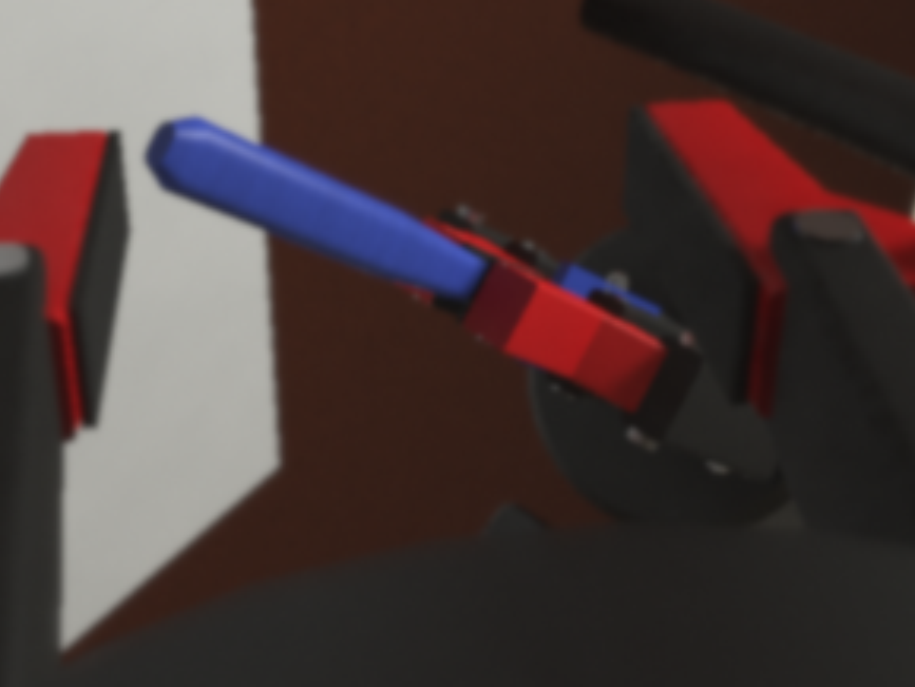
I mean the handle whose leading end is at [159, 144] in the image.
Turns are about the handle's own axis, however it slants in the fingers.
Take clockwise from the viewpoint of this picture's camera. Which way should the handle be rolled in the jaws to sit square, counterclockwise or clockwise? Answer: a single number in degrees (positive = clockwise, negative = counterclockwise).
1
